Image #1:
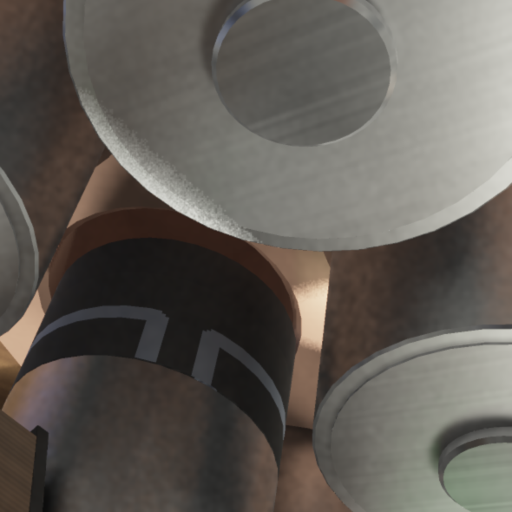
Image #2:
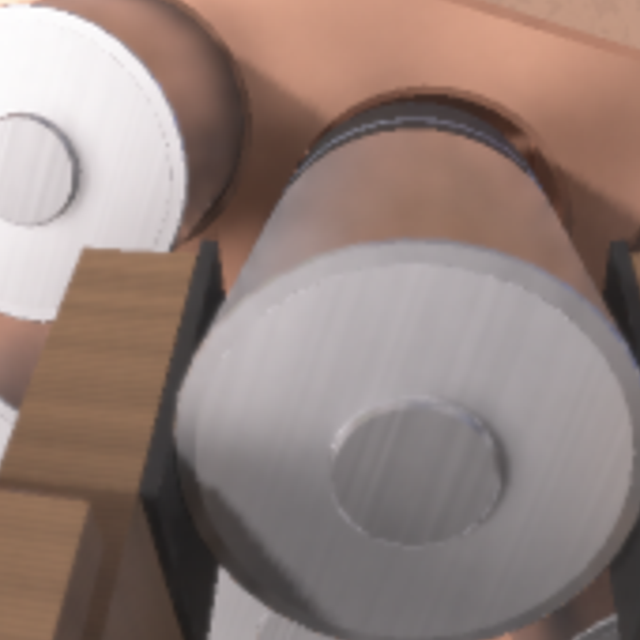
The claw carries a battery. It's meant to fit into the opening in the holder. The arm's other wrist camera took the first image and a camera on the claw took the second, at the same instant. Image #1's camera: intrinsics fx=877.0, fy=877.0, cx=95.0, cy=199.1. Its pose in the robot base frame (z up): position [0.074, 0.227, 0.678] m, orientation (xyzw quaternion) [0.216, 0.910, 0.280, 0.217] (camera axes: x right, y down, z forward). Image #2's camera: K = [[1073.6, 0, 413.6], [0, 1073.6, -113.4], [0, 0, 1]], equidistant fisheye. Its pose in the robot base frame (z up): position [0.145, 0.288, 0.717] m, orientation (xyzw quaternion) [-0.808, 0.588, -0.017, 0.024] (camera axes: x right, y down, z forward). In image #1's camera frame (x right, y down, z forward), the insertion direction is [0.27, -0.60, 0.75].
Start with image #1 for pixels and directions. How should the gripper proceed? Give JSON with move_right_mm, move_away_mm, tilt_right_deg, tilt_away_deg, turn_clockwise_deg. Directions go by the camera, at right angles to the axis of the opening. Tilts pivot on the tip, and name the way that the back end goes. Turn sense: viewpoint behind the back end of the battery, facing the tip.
{"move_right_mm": -1.2, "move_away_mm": -0.7, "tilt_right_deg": 0, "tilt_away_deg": 0, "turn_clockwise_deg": 0}
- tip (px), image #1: [171, 329]
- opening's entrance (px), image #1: [164, 312]
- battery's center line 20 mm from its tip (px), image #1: [125, 489]
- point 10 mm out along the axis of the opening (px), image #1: [143, 383]
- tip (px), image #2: [414, 232]
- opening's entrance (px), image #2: [428, 228]
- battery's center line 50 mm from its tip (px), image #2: [414, 468]
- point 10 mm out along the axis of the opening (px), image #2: [430, 256]
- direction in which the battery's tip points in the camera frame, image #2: [0.00, 0.06, 1.00]
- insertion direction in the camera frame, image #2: [0.00, 0.06, 1.00]
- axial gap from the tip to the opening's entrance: 0.0013 m
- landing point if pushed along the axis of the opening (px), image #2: [414, 228]
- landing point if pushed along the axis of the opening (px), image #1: [174, 320]
